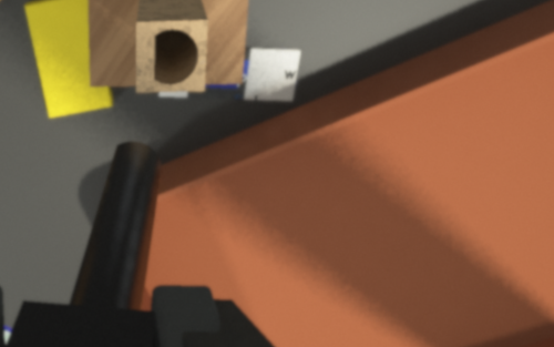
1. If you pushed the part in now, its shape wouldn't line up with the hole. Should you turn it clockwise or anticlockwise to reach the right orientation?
Turn it anticlockwise.
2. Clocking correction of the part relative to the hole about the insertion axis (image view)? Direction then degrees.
CCW 2.3 deg
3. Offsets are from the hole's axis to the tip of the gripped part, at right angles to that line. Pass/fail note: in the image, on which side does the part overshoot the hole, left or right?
Left
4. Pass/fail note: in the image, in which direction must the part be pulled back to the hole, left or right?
Right
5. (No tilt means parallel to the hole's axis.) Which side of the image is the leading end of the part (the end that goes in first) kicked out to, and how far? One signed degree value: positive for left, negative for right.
-3.2°
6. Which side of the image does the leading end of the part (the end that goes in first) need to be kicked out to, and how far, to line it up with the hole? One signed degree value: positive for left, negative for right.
3.2°
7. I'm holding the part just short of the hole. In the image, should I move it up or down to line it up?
up
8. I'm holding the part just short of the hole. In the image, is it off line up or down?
down
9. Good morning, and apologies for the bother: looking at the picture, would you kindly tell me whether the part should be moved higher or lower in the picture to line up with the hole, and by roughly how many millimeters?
Higher, by 11 mm
